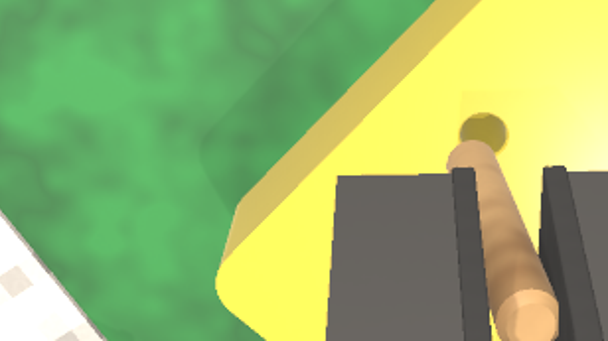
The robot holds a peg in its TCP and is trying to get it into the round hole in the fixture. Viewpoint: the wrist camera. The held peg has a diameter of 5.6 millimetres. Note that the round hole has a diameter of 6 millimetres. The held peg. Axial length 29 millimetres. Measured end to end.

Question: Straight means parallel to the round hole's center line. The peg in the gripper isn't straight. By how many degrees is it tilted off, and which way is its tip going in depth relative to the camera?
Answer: 2.9°, tip away from the camera
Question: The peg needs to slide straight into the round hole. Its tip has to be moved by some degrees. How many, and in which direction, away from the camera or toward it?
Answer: 2.9 degrees, toward the camera.
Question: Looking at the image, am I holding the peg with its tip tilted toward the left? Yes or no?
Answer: Yes
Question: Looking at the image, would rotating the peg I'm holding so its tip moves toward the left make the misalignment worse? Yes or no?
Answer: Yes
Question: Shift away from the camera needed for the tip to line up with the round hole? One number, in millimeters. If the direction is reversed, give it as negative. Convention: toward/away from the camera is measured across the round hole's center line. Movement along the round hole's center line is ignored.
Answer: 6
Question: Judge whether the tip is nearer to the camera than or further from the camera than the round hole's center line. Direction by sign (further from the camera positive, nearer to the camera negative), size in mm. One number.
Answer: -6
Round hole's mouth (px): (483, 135)
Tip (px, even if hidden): (470, 161)
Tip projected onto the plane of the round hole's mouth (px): (461, 94)
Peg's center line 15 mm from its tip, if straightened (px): (481, 243)
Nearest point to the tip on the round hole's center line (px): (496, 208)
